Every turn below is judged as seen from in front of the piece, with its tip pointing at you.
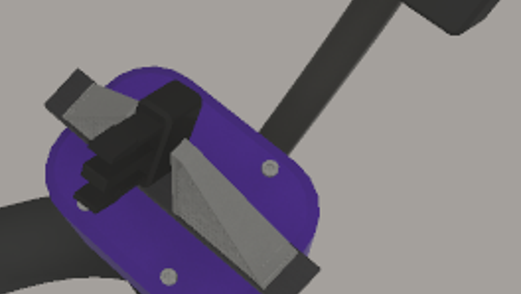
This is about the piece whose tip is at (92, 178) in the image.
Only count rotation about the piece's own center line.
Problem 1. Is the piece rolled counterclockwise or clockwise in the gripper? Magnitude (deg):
6.7 deg counterclockwise
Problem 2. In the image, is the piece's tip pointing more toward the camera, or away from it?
Toward
